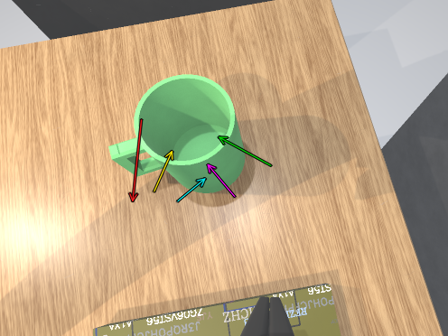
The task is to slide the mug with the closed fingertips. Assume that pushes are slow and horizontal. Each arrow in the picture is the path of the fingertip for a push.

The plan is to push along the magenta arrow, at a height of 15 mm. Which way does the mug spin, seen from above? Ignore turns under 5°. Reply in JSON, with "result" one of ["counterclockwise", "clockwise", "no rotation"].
{"result": "no rotation"}
